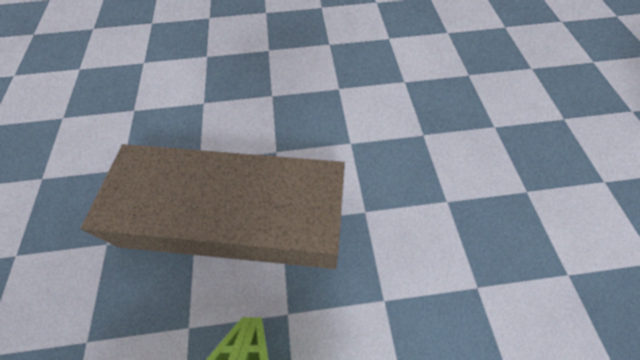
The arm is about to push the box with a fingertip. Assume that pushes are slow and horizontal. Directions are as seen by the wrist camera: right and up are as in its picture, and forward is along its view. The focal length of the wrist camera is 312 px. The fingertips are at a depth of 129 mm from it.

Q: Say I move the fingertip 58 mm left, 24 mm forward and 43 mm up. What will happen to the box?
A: It slides, and turns clockwise by about 15° (seen from above).

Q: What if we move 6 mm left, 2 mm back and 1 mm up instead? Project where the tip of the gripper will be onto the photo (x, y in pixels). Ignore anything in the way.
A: (237, 326)

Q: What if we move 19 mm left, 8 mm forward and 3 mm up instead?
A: (213, 310)
